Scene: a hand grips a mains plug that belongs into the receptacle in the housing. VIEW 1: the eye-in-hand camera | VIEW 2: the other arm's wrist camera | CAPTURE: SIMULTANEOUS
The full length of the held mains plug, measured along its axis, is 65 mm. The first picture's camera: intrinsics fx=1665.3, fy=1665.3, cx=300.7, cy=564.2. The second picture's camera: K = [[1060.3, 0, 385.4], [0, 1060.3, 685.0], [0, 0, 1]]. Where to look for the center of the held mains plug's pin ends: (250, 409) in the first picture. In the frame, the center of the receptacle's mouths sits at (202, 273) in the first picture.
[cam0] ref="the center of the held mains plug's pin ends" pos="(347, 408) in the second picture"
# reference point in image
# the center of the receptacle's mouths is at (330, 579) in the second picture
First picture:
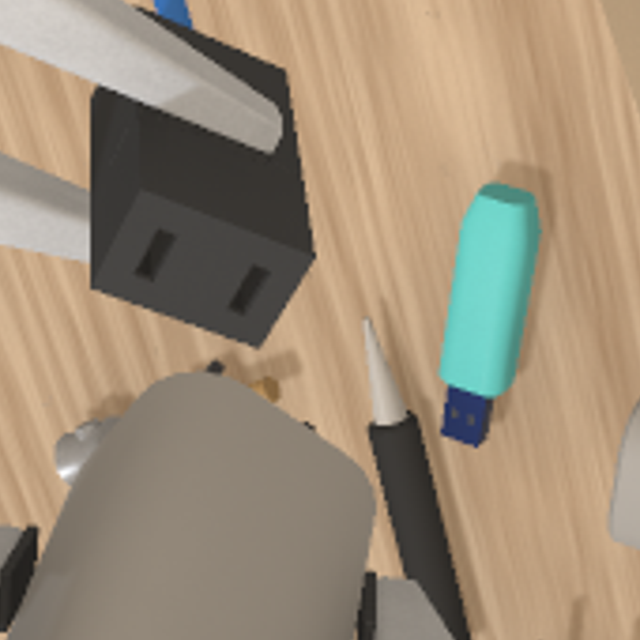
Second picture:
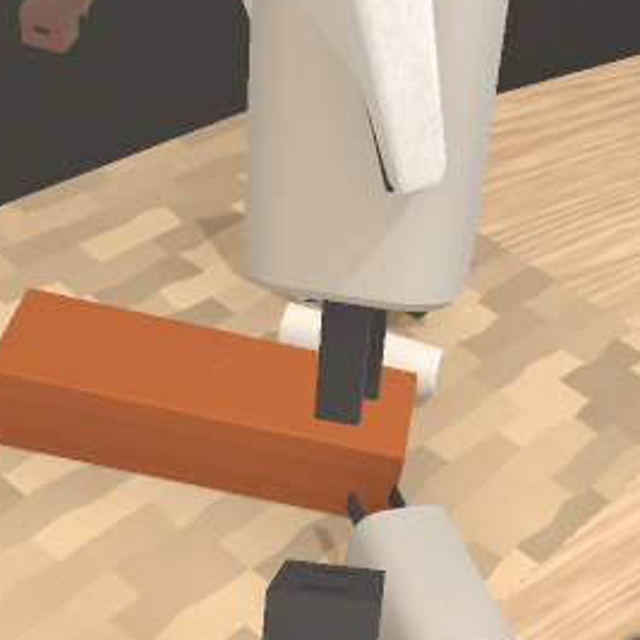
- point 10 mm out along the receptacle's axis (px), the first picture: (206, 322)
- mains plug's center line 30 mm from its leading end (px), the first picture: (200, 573)
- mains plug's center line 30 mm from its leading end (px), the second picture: (368, 178)
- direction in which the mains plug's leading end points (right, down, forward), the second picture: [-0.11, 0.84, 0.53]
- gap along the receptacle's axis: 24.0 mm
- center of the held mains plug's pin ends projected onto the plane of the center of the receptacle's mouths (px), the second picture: (331, 573)
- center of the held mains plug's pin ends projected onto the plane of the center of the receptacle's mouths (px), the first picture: (238, 285)
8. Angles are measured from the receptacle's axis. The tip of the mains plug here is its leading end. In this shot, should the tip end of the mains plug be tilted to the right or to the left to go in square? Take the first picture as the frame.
It should be tilted to the left.
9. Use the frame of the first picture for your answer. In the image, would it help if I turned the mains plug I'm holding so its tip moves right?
No
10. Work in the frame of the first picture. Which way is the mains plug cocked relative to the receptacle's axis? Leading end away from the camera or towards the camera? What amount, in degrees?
away, 7.1°
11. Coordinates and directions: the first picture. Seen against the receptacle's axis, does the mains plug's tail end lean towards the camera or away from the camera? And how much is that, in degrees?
towards, 7.1°
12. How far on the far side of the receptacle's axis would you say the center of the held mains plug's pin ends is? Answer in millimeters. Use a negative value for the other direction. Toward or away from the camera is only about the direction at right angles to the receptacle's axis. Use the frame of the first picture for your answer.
2.2
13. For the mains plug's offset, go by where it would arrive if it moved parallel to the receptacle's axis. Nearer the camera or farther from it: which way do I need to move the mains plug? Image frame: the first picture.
Nearer the camera.
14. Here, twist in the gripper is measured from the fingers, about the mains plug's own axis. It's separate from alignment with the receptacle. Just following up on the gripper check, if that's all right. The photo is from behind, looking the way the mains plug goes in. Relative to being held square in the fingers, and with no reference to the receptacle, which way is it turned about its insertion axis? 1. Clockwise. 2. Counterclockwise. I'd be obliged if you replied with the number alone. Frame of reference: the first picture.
1
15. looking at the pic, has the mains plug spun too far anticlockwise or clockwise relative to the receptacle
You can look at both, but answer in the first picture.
clockwise
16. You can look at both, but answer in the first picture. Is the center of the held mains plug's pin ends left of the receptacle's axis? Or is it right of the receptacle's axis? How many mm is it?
right, 4.2 mm
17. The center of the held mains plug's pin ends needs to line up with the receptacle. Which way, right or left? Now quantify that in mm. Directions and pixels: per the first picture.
left, 4.2 mm
